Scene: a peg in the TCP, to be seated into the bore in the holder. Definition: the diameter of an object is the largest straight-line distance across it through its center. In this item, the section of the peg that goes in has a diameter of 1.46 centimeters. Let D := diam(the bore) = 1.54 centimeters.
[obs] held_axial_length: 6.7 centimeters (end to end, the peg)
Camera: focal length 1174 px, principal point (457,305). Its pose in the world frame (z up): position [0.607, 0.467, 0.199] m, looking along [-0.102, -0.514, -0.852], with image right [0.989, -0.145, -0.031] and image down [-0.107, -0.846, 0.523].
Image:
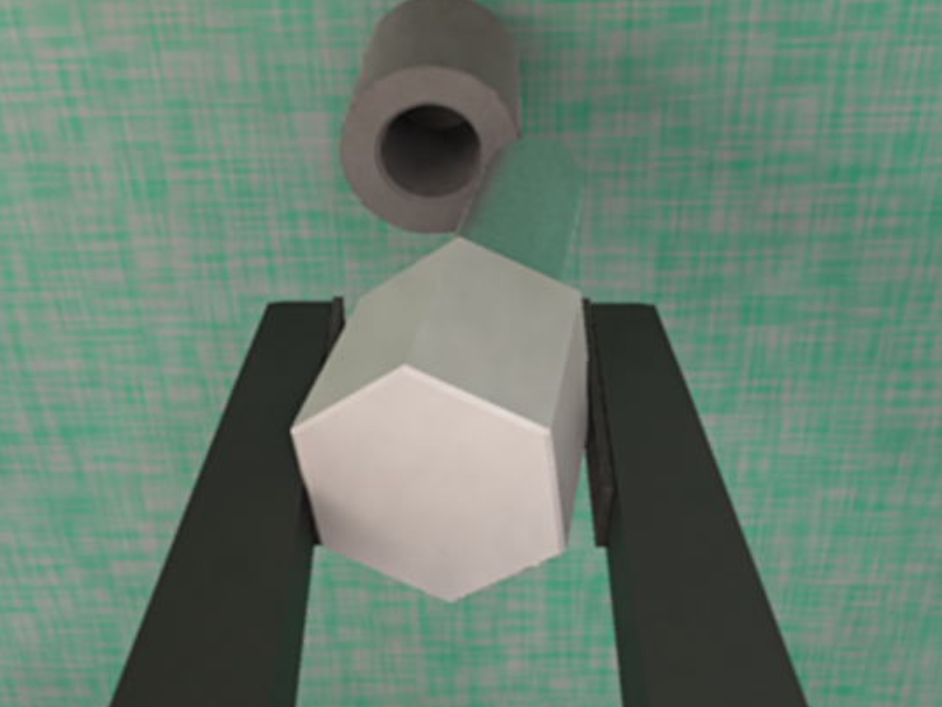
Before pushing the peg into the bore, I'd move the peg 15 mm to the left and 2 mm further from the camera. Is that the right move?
No. Swing the peg's rear end 10 deg to the right, pivoting on its tip. Then make that move, and guide it straight in.
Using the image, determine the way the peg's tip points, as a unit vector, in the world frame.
[0.16, -0.03, -0.99]
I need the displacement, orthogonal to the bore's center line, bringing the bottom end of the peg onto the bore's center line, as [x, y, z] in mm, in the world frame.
[-15.1, 0.6, 0.0]
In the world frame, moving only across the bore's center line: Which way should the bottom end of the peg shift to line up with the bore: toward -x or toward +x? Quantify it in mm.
-x, 15 mm
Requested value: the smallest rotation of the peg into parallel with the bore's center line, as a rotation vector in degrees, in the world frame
[2, 9, 0]
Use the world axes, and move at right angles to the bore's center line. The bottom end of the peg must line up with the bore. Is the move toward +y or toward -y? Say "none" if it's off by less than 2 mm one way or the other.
none
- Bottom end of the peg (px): (532,186)
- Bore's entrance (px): (430,154)
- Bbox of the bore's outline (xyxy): [379, 106, 481, 200]
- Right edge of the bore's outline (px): (481,156)
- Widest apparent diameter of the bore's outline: 102 px
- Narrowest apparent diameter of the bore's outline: 93 px
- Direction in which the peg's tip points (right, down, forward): [0.20, -0.51, 0.84]
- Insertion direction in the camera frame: [0.03, -0.52, 0.85]
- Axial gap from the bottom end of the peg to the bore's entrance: 14 mm
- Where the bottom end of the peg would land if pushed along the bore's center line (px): (530,145)
